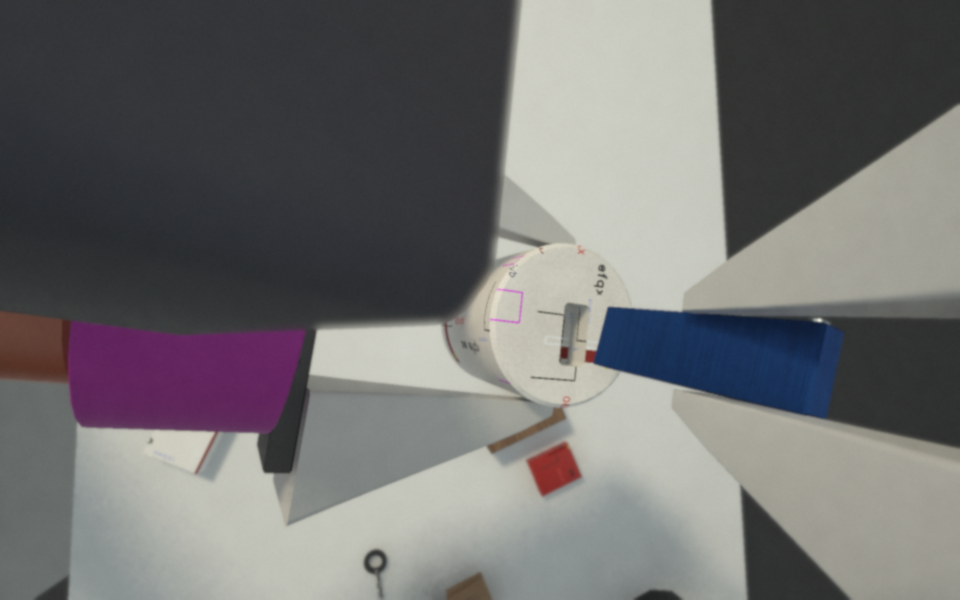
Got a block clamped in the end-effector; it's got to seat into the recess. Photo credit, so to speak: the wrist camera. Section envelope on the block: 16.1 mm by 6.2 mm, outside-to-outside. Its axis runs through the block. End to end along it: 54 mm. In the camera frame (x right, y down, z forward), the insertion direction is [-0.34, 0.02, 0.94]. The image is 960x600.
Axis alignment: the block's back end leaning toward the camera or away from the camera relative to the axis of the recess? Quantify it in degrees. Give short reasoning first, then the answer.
Tip at (607, 337)
50 mm back along its center line: (800, 368)
If it were straight, that would be at (782, 353)
The difference has a component of 20.1 px away from the camera
At about 4.1 px/mm, that's 20.1 / 4.1 = 4.9 mm
Its back end leans asin(4.9 / 50) = 6° that way, so its tip points toward the camera
Final answer: away, 6°
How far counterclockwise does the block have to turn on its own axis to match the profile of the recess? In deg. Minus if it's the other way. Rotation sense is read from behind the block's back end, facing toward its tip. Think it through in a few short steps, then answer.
Across its tip, its midline runs from (600, 364) to (614, 310)
Matched to the recess, that would run from (604, 365) to (611, 309)
So it's rolled about 9° clockwise
Final answer: +9
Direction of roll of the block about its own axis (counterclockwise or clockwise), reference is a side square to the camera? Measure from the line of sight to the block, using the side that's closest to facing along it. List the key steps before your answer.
Across its tip, its midline runs from (600, 364) to (614, 310)
Square to the camera, that would run from (603, 365) to (611, 310)
So it's rolled about 7° clockwise
Final answer: clockwise
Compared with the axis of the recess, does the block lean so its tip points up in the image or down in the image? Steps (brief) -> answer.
Tip at (607, 337)
50 mm back along its center line: (800, 368)
If it were straight, that would be at (782, 353)
The difference has a component of 13.0 px down in the image
At about 5.78 px/mm, that's 13.0 / 5.78 = 2.2 mm
Its back end leans asin(2.2 / 50) = 3° that way, so its tip points up in the image
Final answer: up
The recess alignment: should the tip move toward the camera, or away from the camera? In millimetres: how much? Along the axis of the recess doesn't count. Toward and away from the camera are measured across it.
toward, 2.9 mm
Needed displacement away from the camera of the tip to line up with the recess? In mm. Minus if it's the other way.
-2.9
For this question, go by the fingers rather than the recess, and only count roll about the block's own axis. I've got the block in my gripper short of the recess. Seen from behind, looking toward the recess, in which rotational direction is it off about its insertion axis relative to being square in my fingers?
Clockwise
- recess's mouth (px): (574, 334)
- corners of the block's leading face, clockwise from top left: (607, 308), (621, 313), (608, 366), (593, 362)
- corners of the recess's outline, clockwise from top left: (565, 301), (590, 305), (584, 367), (558, 365)
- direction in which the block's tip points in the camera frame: [-0.43, -0.04, 0.90]
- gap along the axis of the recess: 12.2 mm
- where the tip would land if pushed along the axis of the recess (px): (583, 335)
